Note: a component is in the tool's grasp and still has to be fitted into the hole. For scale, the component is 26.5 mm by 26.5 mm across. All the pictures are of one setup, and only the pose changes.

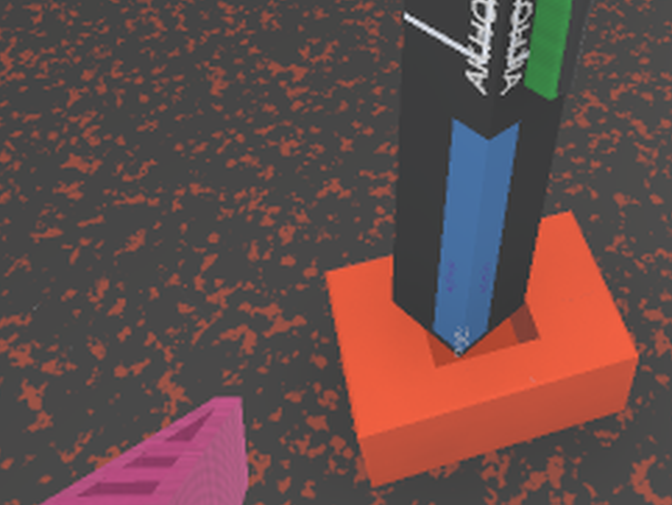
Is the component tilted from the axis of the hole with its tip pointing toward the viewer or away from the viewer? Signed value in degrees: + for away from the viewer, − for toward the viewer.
-9

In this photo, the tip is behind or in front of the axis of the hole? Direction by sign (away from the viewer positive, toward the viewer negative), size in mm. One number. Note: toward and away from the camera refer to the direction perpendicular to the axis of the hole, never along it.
-0.2

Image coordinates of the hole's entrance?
[473, 306]

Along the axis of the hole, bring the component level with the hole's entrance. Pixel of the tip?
[458, 308]

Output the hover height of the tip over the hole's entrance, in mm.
3.0 mm

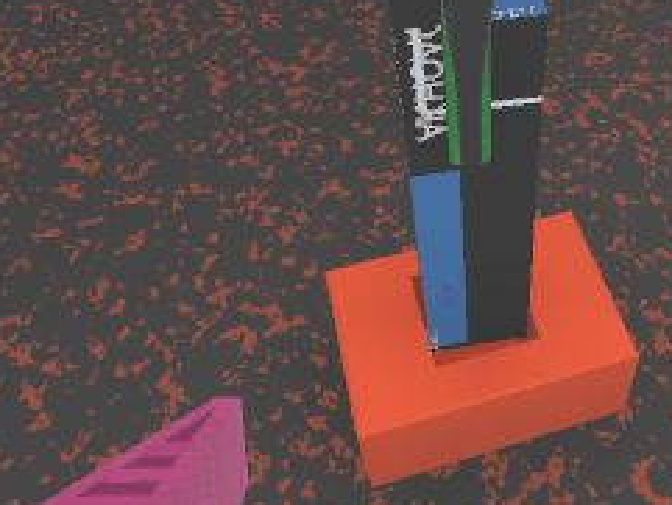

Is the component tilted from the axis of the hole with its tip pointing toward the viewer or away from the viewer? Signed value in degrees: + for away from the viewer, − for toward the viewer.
0

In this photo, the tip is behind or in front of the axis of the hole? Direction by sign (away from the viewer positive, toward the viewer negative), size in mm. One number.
-0.4

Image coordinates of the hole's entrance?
[473, 306]

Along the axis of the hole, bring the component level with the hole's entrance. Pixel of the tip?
[471, 307]

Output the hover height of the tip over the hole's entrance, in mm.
2.9 mm

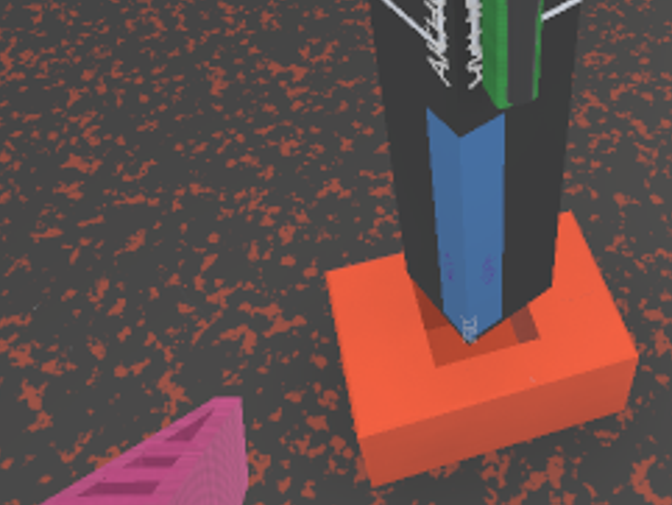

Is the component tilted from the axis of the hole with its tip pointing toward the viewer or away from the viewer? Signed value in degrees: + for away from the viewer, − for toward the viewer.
0

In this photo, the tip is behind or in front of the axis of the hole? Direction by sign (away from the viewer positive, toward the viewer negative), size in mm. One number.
-7.4

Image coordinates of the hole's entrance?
[473, 306]

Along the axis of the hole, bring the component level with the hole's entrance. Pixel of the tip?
[480, 329]

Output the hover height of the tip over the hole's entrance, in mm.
25.5 mm

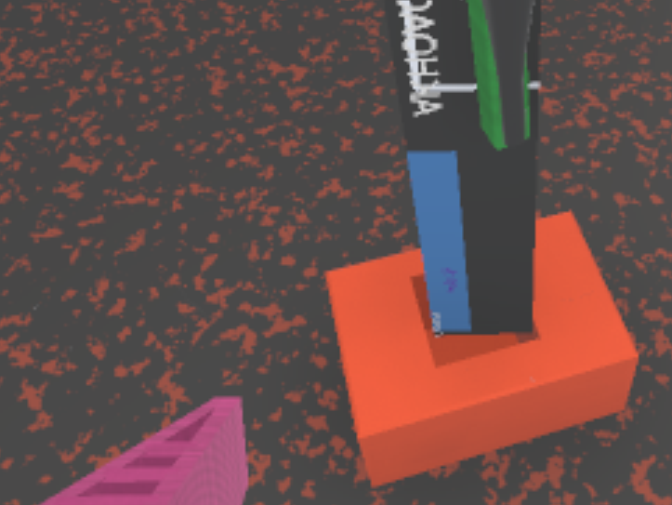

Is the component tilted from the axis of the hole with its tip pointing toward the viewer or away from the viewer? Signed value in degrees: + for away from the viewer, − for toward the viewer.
-1

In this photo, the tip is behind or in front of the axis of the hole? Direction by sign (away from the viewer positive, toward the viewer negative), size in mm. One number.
1.0

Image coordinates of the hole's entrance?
[473, 306]

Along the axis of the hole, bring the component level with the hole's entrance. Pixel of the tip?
[483, 303]

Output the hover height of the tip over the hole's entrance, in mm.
5.9 mm

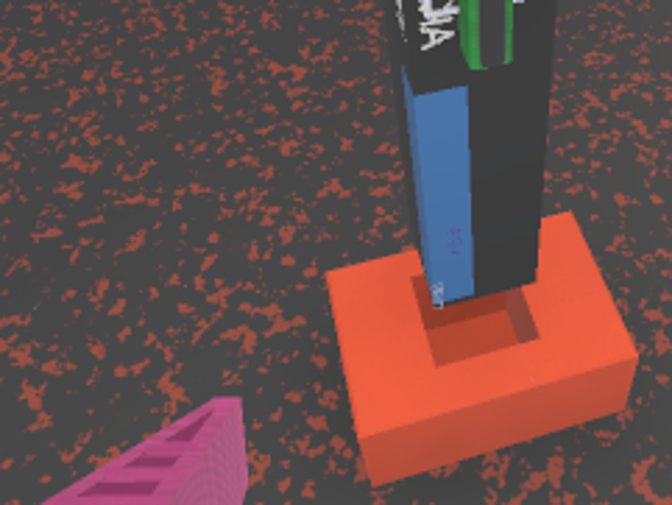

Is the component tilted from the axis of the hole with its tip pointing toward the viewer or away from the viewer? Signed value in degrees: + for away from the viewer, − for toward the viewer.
0

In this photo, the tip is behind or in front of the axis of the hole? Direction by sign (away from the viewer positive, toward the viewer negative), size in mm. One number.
0.0

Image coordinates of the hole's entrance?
[473, 306]

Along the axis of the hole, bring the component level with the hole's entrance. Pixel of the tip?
[473, 306]

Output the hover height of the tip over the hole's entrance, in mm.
26.4 mm

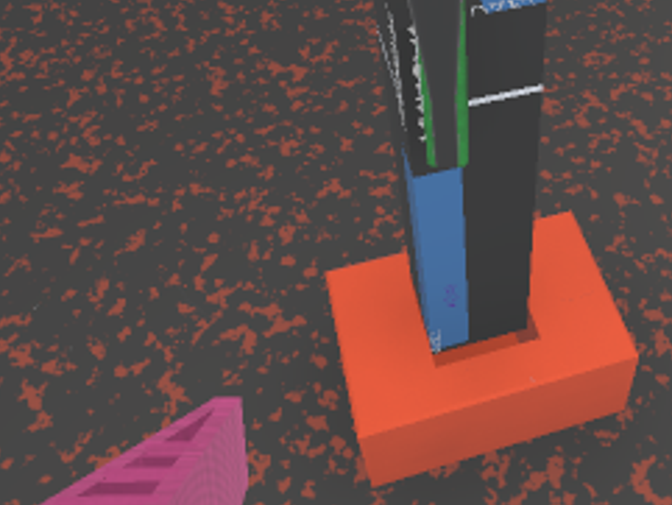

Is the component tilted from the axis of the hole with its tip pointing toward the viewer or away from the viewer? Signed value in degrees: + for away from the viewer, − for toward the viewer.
0

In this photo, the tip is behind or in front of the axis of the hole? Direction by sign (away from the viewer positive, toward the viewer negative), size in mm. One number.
-0.4

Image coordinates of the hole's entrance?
[473, 306]

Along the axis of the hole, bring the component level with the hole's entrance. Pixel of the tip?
[467, 308]

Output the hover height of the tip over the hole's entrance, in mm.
4.1 mm

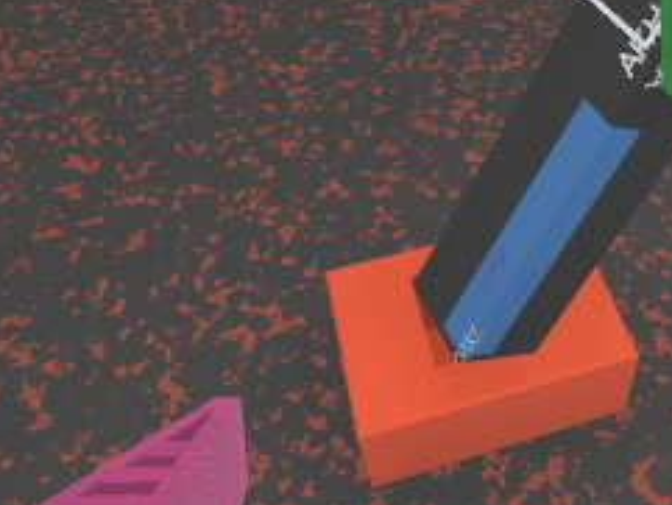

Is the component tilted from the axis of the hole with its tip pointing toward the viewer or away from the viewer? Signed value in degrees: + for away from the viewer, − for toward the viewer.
-18

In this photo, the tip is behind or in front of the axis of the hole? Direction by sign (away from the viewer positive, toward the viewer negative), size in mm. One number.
-10.2

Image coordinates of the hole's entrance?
[473, 306]

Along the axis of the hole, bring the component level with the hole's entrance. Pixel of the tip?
[474, 339]

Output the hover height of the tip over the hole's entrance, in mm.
10.7 mm

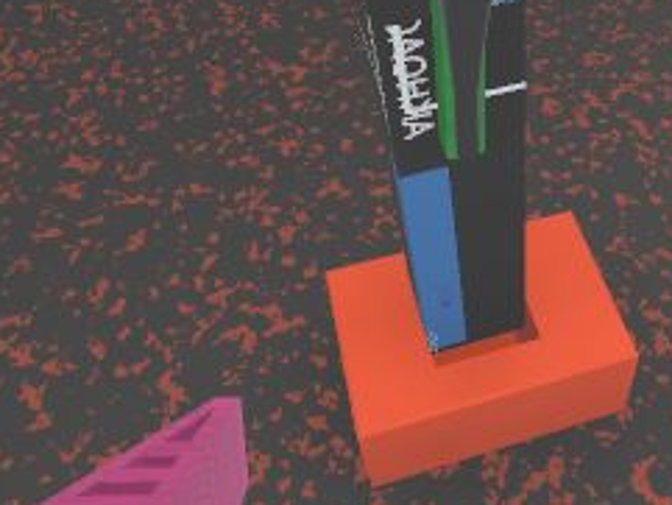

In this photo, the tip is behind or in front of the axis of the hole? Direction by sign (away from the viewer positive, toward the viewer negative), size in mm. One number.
-0.6

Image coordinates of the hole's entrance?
[473, 306]

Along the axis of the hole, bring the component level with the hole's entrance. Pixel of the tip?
[465, 309]

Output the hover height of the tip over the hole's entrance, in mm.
4.7 mm
